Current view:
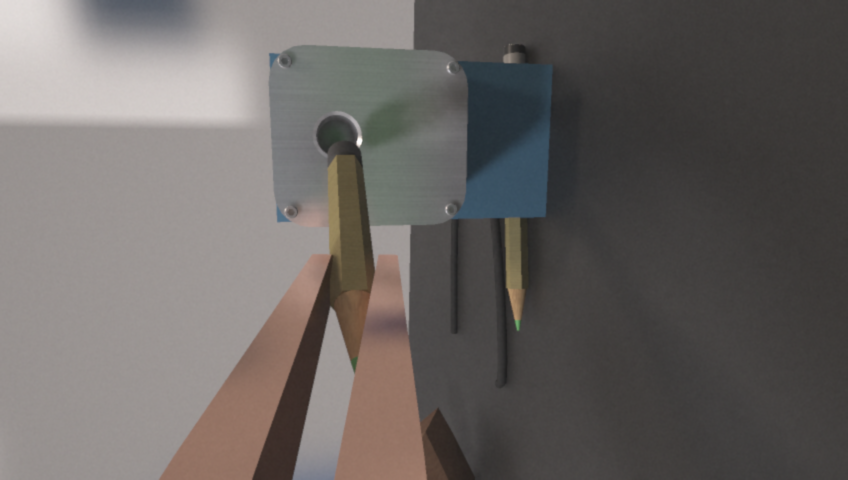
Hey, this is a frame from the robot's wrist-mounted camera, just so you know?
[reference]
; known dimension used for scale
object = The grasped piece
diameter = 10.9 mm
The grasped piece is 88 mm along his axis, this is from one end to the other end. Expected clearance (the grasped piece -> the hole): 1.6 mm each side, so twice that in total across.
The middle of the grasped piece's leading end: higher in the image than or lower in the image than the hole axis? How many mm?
lower, 5.9 mm

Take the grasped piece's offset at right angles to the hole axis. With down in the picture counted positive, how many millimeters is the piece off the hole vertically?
5.9 mm

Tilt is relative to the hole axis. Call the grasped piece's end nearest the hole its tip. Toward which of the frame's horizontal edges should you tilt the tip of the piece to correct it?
Toward the bottom edge

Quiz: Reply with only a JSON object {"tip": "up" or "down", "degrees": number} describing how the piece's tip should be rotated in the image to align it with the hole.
{"tip": "down", "degrees": 29}

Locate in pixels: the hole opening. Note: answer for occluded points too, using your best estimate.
(337, 136)

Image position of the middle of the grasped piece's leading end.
(344, 154)

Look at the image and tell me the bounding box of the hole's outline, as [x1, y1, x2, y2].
[316, 114, 358, 156]

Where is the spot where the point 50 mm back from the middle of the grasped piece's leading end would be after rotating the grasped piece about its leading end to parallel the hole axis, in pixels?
(351, 156)

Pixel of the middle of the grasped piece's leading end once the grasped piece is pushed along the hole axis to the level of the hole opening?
(343, 153)

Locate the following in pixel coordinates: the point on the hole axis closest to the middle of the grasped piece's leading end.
(337, 135)
